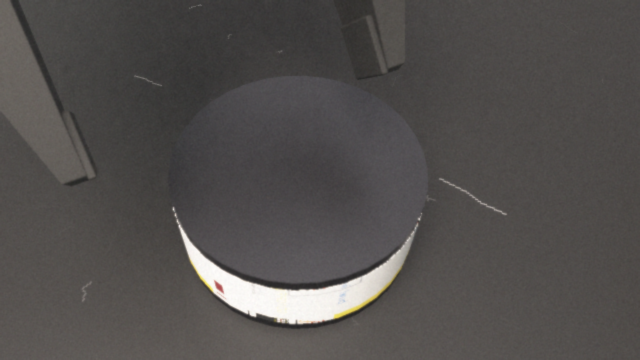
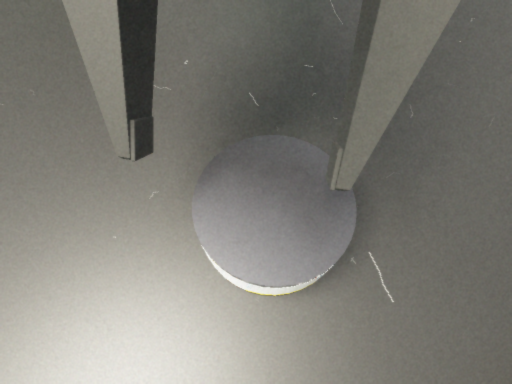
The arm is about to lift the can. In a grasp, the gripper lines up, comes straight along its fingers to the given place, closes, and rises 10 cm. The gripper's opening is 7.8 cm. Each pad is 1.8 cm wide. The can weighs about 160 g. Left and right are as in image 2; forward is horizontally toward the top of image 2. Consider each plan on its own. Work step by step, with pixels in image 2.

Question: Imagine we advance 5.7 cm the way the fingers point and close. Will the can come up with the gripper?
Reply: Open fingertips: (145, 270) and (303, 297)
Their height above the table: 2.8 cm
Way in: a finger hits the can at (312, 256).
Answer: No

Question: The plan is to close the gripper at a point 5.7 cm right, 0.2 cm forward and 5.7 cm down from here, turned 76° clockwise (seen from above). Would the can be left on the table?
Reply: Open fingertips: (324, 160) and (349, 283)
Their height above the table: 1.1 cm
Way in: clear.
The fingers overlap it by 1.5 cm from their tips.
They meet a corner or a slope.
That's too steep for friction to hold.
Answer: Yes

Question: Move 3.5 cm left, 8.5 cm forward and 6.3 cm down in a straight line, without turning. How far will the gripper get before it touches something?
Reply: Path of the gripper's tip: (234, 170) to (194, 112)
Height above the table: 6.8 cm to 0.5 cm
After 4.9 cm, a finger hits the can at (284, 144).
Answer: About 4.9 cm

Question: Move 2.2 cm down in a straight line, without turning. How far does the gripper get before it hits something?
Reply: Path of the gripper's tip: (234, 170) to (236, 192)
Height above the table: 6.8 cm to 4.6 cm
Nothing is in the way.
Answer: All the way

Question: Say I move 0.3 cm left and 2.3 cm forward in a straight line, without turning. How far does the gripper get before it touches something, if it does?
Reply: Path of the gripper's tip: (234, 170) to (228, 125)
Height above the table: 6.8 cm to 6.8 cm
Nothing is in the way.
Answer: All the way
